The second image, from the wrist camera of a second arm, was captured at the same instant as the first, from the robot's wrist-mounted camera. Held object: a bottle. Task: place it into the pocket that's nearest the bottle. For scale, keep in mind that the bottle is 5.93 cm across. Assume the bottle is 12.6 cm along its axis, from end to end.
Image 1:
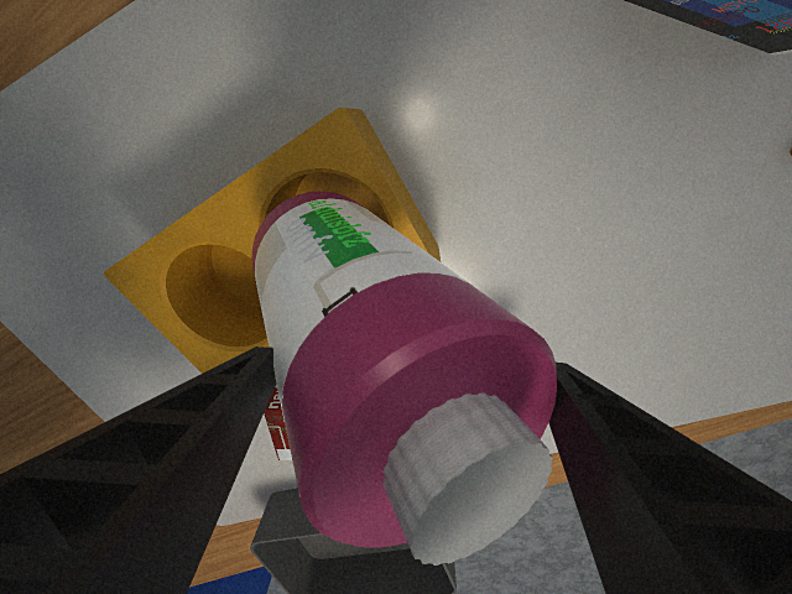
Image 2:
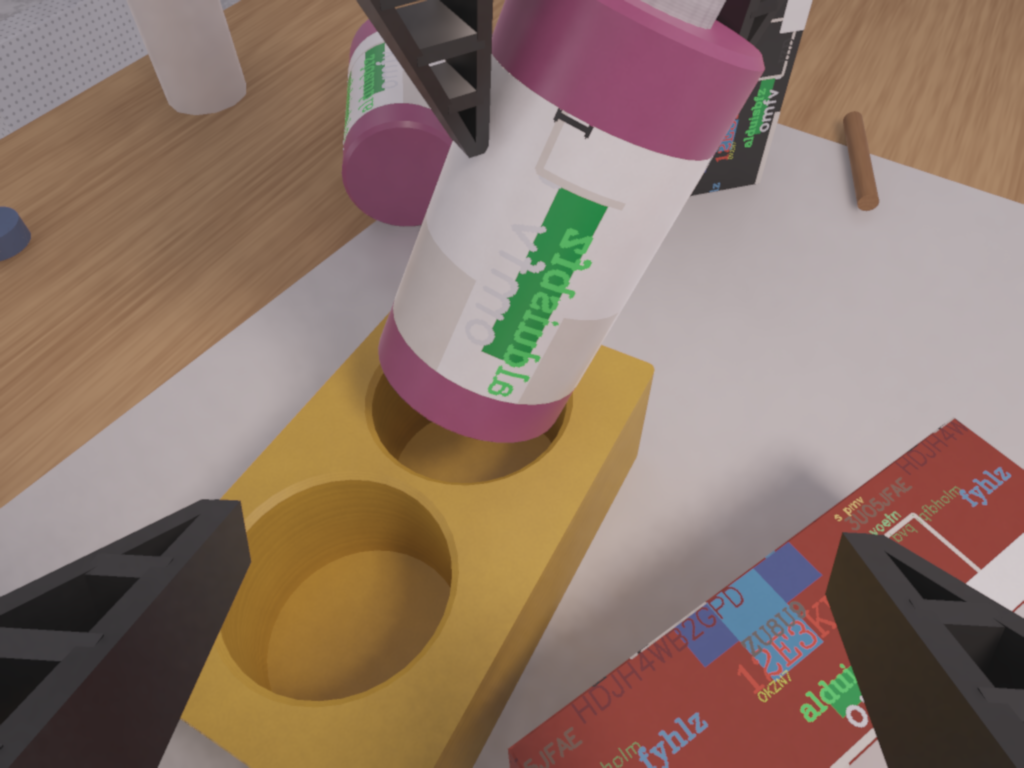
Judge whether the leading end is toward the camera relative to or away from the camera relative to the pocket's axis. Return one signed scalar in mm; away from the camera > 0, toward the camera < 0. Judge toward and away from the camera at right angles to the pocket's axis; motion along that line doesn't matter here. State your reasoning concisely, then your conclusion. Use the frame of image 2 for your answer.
Image 2: leading end at (469, 376), pocket at (469, 395)
Image 1: leading end at (320, 255), pocket at (326, 240)
Let g be the gap along the axis, d the offset away from image 2's camera, and s the offset to the right in image 2
s ≈ 0.9 mm
In image 2 it looks 5.7 mm out along the axis: 0.62 g + 0.79 d = 5.7
In image 1 it looks 7.4 mm out along the axis: 0.4 g - 0.89 d - 0.23 s = 7.4
Solving: g = 12.8 mm, d = -2.8 mm
Answer: -2.8

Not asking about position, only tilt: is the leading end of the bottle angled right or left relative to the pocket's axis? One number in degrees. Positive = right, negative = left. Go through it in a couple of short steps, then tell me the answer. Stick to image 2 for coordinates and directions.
Leading end at (469, 376)
50 mm back along its center line: (534, 241)
If it were straight, that would be at (457, 253)
The difference has a component of 80.6 px right
At about 3.79 px/mm, that's 80.6 / 3.79 = 21.3 mm
Its rear end leans asin(21.3 / 50) = 25° that way, so its leading end points left
Answer: -25

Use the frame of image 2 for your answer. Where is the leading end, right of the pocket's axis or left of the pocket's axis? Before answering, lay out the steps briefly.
Leading end at (469, 376), pocket at (469, 395)
Gap along the axis ≈ 12.7 mm
Pushed straight in, it lands at (472, 401)
Its miss has a component of 2.8 px right
Scale that way ≈ 3.09 px/mm
Offset = 2.8 / 3.09 = 0.9 mm
Answer: right

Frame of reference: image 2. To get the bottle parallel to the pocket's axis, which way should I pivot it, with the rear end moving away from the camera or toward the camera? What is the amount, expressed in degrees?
10° toward

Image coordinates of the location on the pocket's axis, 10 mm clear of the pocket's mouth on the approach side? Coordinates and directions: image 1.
(321, 247)

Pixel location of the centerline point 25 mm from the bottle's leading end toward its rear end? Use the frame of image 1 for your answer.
(334, 276)

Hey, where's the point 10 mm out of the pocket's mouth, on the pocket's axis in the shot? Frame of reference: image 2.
(466, 375)

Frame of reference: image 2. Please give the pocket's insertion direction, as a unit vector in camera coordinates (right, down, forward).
[0.02, 0.63, 0.78]

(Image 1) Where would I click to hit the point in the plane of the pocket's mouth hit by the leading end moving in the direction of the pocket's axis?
(326, 245)
